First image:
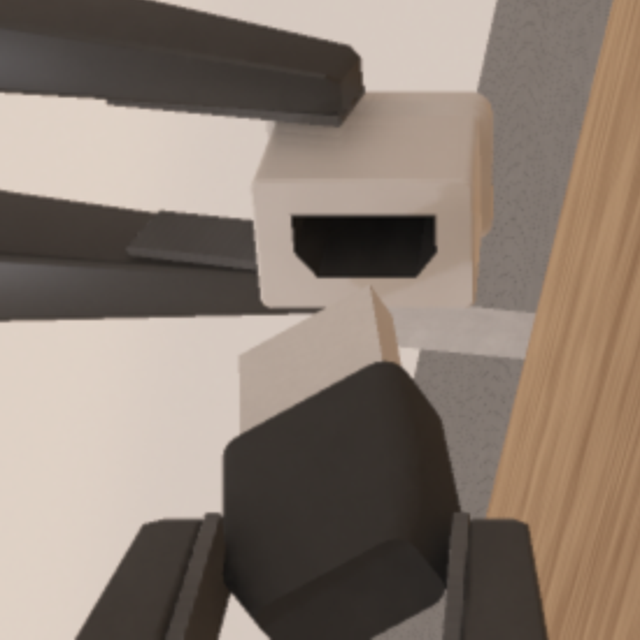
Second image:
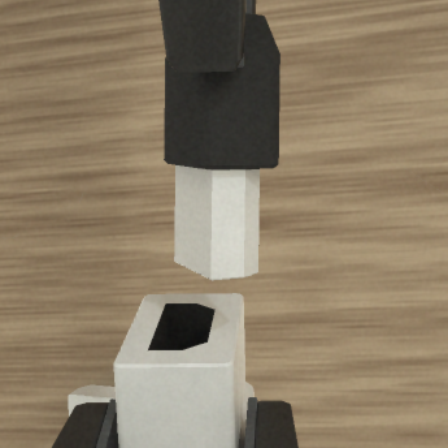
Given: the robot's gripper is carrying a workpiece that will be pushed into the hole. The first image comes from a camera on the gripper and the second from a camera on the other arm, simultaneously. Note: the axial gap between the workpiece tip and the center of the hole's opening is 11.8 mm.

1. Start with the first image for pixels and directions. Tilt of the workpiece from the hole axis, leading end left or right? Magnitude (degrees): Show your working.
Leading end at (323, 344)
30 mm back along its center line: (342, 522)
If it were straight, that would be at (281, 521)
The difference has a component of 60.6 px right
At about 10.03 px/mm, that's 60.6 / 10.03 = 6.0 mm
Its tail end leans asin(6.0 / 30) = 12° that way, so its leading end points left
Answer: 12° left
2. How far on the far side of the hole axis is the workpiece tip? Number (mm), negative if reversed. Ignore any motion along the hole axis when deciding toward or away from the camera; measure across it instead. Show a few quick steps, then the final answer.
The first image: leading end at (323, 344), hole at (365, 246)
The second image: leading end at (217, 269), hole at (184, 325)
Let g be the gap along the axis, d the offset away from the first image's camera, and s the offset to the right in the first image
s ≈ -2.2 mm
In the first image it looks 12.4 mm out along the axis: 0.54 g + 0.84 d + 0.01 s = 12.4
In the second image it looks 8.5 mm out along the axis: 0.9 g - 0.17 d + 0.4 s = 8.5
Solving: g = 11.8 mm, d = 7.2 mm
Answer: 7.2
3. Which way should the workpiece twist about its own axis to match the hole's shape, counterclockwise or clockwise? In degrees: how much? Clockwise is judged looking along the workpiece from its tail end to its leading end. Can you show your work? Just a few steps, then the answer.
Across its leading end, its midline runs from (259, 379) to (388, 309)
Matched to the hole, that would run from (248, 353) to (397, 335)
So it's rolled about 27° counterclockwise
Answer: 27° clockwise
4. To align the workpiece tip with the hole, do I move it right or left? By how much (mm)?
2.2 mm right
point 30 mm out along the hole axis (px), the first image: (332, 395)
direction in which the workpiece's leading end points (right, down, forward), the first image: [-0.21, -0.43, 0.88]
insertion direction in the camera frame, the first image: [-0.01, -0.42, 0.91]
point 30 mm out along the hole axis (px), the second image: (177, 155)
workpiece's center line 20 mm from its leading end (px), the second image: (219, 147)
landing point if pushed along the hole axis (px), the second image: (219, 335)
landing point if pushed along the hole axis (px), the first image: (336, 289)
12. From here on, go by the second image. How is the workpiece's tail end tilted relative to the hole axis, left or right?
right
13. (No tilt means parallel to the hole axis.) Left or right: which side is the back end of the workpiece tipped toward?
Right
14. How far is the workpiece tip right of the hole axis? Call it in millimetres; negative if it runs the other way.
5.9
